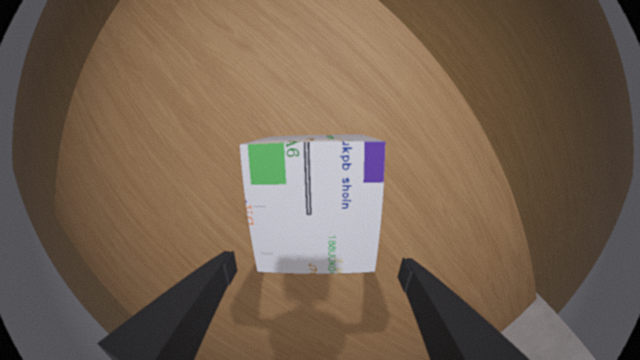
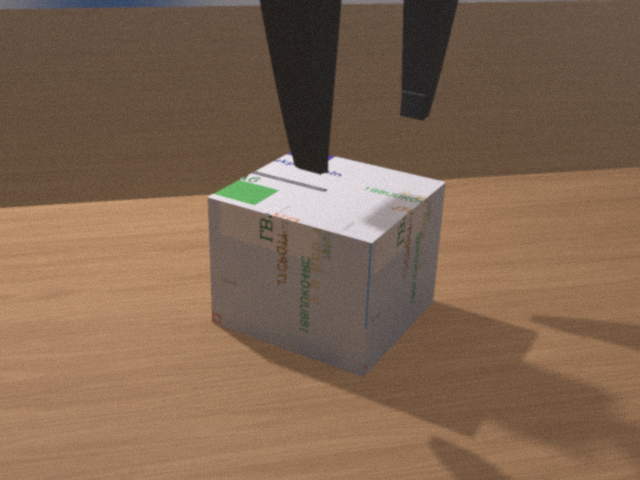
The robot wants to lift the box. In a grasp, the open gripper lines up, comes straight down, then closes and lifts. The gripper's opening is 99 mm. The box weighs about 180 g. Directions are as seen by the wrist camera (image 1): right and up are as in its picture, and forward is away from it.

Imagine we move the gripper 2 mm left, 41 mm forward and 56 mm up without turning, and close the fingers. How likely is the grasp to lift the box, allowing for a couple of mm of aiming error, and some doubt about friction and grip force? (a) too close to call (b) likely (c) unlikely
b

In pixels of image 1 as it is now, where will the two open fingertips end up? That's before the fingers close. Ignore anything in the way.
(250, 171) and (380, 176)
